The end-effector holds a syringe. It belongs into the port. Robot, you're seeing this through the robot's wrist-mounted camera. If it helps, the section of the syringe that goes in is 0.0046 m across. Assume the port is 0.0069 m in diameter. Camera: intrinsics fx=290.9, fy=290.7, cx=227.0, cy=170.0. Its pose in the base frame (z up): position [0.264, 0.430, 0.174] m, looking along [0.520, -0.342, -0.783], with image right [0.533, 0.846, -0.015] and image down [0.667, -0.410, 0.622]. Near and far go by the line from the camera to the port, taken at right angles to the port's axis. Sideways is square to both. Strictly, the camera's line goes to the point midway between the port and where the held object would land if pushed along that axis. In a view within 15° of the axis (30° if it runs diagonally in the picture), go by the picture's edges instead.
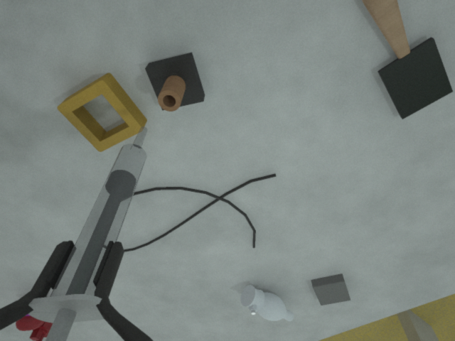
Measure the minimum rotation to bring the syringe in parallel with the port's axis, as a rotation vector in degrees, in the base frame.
[-2, -2, 0]
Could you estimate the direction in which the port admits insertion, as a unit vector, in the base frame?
[0.00, 0.00, -1.00]
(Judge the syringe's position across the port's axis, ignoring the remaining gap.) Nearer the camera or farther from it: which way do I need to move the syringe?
Nearer the camera.
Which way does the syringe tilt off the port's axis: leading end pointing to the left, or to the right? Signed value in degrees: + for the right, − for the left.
-1
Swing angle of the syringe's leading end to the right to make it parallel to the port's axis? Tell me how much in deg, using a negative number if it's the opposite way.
+1
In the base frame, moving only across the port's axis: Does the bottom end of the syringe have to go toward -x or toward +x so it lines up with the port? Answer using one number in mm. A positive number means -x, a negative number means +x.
+3.5
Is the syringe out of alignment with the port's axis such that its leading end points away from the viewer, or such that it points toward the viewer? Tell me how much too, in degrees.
3° toward
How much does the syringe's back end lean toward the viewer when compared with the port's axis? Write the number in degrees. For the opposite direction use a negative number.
-3
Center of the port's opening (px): (169, 101)
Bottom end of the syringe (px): (143, 129)
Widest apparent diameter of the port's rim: 13 px
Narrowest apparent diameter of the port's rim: 11 px
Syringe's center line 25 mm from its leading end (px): (131, 158)
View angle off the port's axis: 28°
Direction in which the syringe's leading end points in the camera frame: [0.02, -0.66, 0.75]
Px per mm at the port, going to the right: 2.0
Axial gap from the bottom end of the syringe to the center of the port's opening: 7.4 mm
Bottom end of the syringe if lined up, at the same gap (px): (166, 107)
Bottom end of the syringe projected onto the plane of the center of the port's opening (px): (147, 122)
